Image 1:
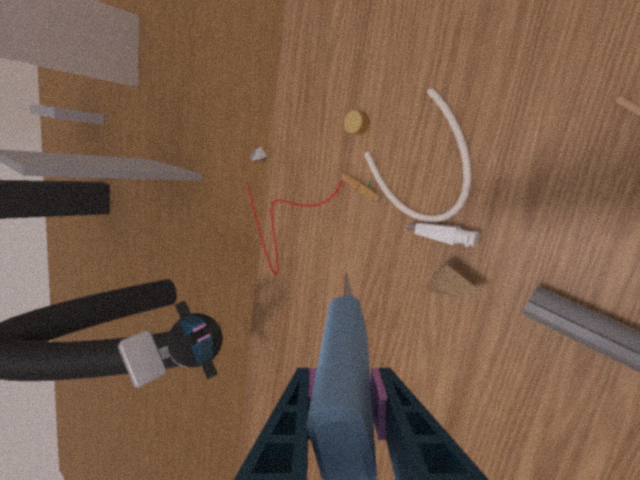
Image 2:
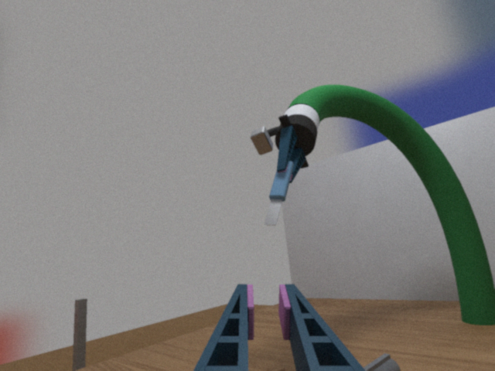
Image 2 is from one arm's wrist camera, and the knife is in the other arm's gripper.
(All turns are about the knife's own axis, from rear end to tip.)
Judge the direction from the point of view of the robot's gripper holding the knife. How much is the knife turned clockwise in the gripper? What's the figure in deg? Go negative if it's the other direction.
-14

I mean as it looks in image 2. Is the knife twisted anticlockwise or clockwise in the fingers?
Clockwise

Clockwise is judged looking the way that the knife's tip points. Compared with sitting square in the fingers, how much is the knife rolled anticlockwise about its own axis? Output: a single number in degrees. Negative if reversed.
14
